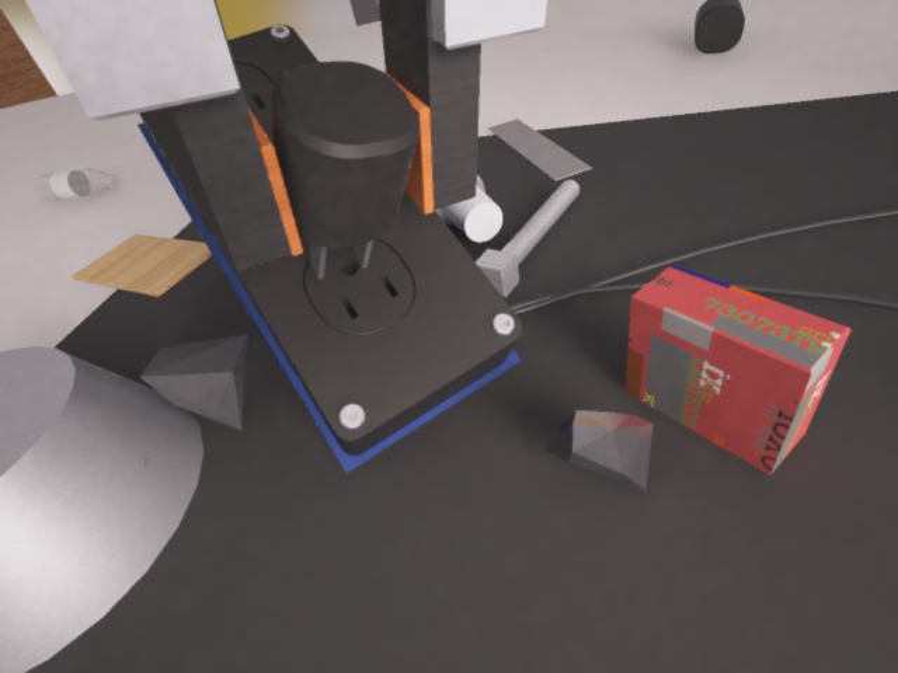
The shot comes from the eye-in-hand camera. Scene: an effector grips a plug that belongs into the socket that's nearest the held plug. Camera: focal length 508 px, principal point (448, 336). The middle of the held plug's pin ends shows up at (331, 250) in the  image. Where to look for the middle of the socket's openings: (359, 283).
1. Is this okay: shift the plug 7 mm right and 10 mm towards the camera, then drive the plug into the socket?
No. Swing the plug's back end 9.8° left and 4.5° towards the camera, pivoting on its tip. Twist it 7.6° counterclockwise, as seen from its back end. Then make that move, and slide it straight in.
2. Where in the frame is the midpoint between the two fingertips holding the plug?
(349, 209)
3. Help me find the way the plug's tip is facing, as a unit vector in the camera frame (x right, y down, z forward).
[-0.27, 0.48, 0.84]
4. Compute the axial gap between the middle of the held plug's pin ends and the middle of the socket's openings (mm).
1
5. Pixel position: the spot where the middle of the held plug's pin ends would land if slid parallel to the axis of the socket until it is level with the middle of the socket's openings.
(331, 253)
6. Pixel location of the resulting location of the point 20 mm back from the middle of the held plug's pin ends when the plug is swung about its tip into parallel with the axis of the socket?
(324, 205)
